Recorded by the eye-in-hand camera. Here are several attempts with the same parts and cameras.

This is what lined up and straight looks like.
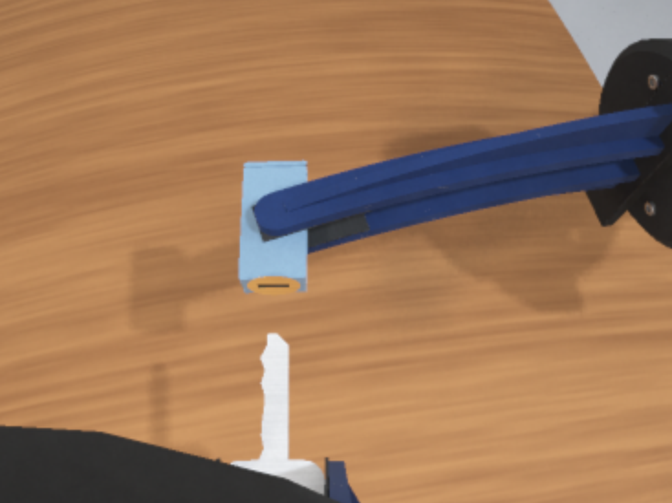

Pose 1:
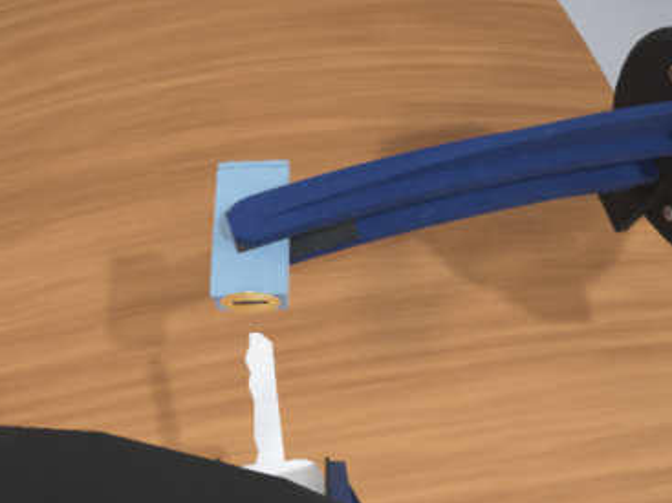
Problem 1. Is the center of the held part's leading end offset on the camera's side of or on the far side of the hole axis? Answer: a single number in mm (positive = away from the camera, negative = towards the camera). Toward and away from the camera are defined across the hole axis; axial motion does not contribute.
12.4
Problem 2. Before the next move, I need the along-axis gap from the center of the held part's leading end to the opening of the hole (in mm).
4.0 mm

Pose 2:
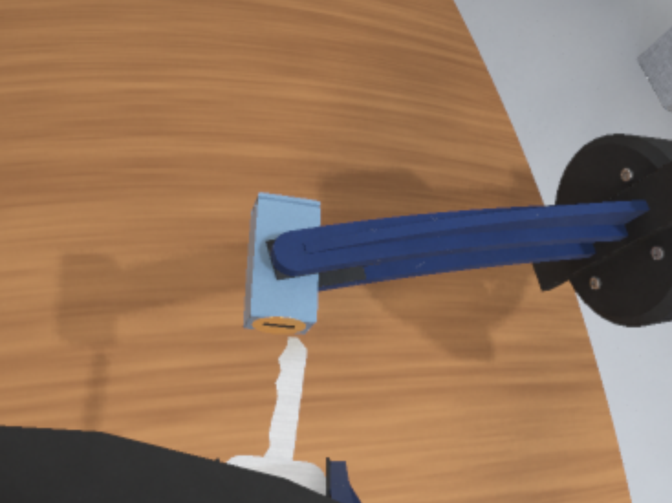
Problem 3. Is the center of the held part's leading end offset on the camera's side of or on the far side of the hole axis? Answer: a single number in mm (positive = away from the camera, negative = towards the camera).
3.5
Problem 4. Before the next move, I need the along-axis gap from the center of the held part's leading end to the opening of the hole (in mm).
2.4 mm

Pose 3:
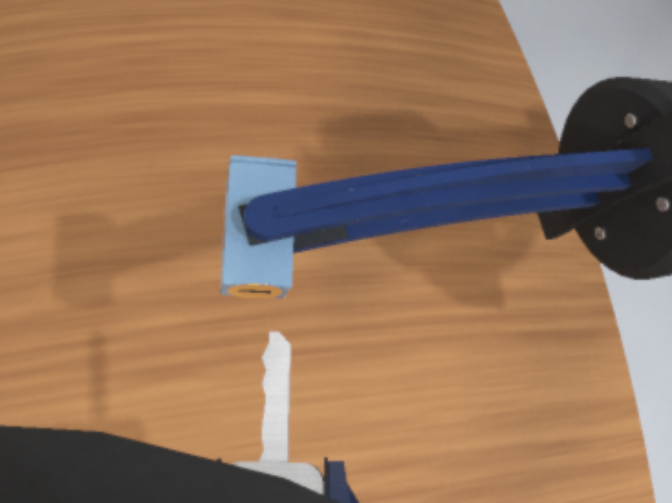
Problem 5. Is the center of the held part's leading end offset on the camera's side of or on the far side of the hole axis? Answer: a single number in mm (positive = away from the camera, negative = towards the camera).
0.4
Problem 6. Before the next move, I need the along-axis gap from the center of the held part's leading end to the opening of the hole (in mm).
10.8 mm

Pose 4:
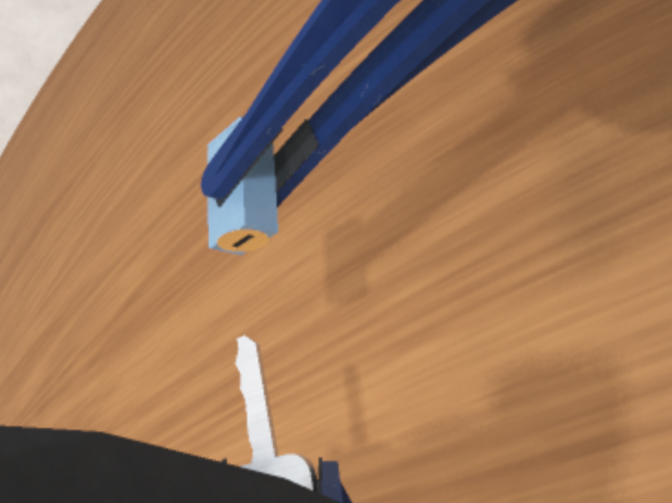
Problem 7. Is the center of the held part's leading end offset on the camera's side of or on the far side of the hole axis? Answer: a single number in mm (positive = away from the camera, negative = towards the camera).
0.6
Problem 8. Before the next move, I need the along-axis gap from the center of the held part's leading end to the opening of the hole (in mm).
27.8 mm

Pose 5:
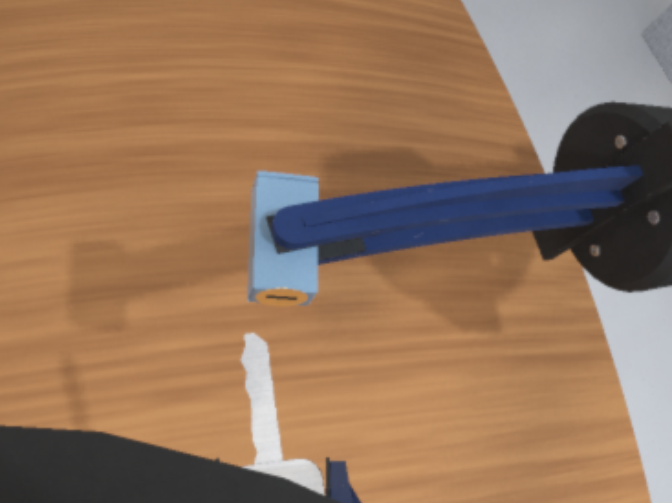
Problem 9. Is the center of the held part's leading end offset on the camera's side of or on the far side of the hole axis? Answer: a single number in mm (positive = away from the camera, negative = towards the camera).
-7.6
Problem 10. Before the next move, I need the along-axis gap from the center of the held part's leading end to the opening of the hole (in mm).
12.7 mm
